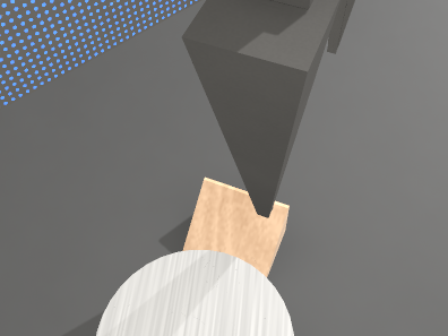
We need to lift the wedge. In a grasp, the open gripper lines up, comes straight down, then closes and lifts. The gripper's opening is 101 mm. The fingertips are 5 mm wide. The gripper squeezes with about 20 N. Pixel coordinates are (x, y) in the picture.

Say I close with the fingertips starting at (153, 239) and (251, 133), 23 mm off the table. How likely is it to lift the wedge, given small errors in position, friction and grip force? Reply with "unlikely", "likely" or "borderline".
unlikely
